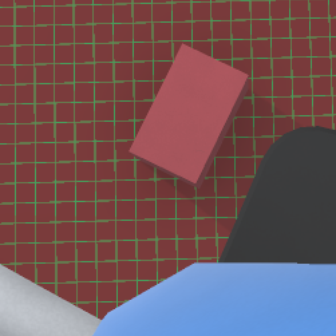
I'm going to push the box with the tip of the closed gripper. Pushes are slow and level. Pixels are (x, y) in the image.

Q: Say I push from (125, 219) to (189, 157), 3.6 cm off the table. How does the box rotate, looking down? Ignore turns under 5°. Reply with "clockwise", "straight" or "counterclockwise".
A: counterclockwise
